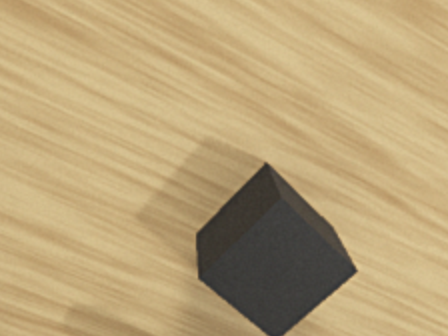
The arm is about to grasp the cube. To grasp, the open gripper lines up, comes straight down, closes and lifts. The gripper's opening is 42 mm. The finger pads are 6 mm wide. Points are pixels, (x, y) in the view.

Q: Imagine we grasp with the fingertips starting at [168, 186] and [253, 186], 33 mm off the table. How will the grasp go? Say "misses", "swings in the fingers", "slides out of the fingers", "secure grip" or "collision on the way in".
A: collision on the way in
